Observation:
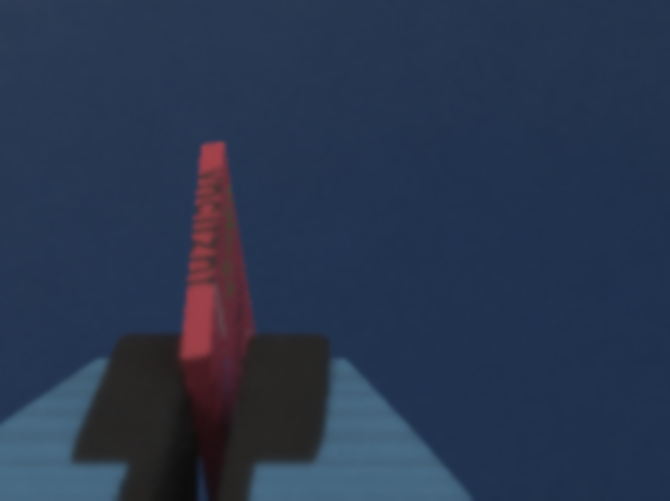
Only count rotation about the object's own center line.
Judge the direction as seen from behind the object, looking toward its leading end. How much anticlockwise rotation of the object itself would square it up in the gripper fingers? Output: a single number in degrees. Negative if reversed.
-7
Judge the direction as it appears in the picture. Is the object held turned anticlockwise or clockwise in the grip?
anticlockwise
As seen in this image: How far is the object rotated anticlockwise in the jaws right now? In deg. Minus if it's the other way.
7
